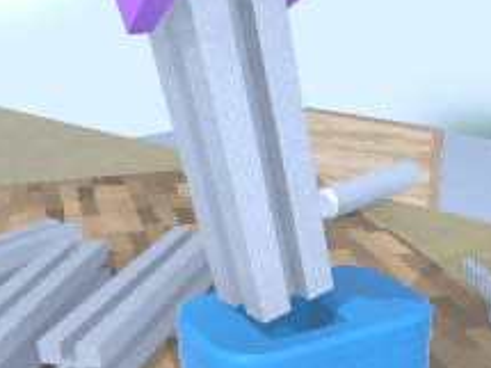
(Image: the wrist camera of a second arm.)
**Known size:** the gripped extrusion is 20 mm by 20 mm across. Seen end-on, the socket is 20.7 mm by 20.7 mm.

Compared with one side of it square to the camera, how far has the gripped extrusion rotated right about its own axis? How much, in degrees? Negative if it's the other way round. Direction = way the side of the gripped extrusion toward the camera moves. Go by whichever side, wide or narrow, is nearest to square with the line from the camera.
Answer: 30
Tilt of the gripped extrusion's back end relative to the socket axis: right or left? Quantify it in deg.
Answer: Left, 9 degrees
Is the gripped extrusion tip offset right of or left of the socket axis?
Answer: Left
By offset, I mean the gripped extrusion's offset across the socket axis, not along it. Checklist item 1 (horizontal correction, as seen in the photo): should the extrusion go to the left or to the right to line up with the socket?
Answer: Right
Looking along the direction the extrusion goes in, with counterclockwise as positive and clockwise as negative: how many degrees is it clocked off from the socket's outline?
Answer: 8°
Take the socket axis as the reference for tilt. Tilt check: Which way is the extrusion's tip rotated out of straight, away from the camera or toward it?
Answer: The tip is rotated 5° away from the camera.
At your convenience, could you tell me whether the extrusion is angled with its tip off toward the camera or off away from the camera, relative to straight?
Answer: Away
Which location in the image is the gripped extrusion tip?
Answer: [275, 292]
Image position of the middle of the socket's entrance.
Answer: [292, 310]
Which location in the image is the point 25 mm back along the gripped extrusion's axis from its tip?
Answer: [253, 192]
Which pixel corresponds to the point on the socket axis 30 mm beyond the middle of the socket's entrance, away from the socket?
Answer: [289, 185]
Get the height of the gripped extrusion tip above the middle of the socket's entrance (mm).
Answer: 4 mm
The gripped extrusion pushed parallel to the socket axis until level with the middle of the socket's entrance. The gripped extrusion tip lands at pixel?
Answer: [275, 310]
